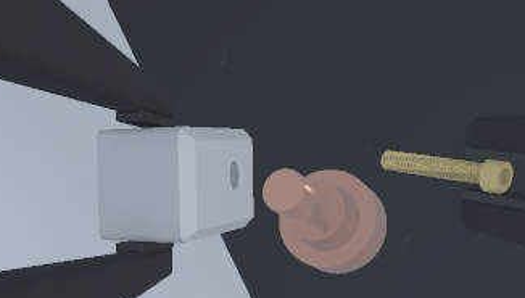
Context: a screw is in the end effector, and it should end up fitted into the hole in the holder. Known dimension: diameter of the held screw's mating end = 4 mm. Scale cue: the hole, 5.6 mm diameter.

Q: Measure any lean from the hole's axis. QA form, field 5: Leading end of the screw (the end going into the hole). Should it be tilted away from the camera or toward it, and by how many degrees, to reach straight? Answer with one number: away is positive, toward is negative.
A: -26°
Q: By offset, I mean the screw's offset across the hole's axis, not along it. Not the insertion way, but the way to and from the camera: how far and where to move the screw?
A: 18.2 mm closer to the camera
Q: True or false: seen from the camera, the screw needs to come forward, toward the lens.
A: True
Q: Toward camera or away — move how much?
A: 18.2 mm toward the camera.
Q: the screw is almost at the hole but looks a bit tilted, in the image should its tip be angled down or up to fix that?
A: its tip should be angled down.
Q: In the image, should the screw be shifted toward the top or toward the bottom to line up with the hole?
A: Toward the bottom
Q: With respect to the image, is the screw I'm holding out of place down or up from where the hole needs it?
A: up
